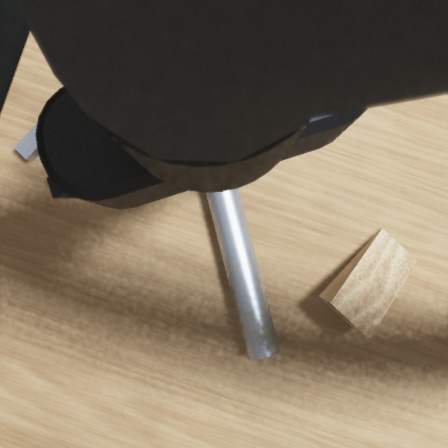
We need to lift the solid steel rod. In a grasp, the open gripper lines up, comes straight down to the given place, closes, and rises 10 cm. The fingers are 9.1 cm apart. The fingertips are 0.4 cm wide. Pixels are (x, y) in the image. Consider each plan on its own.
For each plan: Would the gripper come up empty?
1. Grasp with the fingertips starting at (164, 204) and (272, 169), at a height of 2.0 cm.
Yes
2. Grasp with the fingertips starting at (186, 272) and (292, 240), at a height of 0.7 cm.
No
